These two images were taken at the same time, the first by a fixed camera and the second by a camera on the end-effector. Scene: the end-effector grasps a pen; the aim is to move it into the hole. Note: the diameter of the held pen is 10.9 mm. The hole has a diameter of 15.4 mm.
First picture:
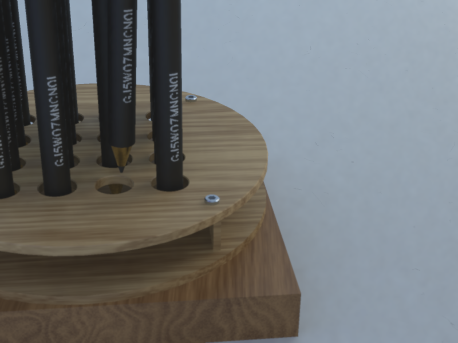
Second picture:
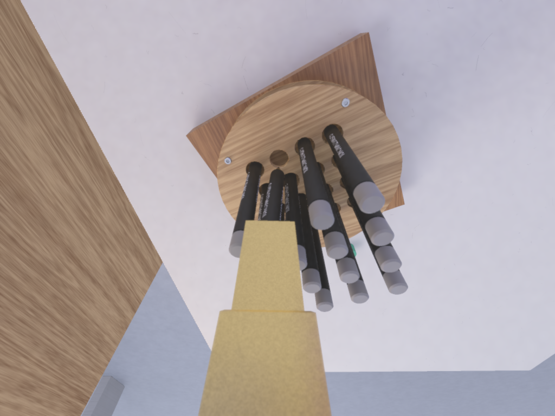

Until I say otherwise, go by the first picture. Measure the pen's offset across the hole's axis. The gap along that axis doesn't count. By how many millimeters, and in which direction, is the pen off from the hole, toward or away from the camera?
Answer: 5.3 mm away from the camera

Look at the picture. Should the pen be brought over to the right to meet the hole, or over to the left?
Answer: left

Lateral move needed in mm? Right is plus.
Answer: -3.2 mm

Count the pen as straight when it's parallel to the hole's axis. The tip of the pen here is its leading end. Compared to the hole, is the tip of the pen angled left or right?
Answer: Left.

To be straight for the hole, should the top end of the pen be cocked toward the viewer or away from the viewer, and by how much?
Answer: Away from the viewer, 2°

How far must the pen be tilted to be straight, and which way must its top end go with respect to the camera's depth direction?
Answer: 2 degrees, top end away from the camera
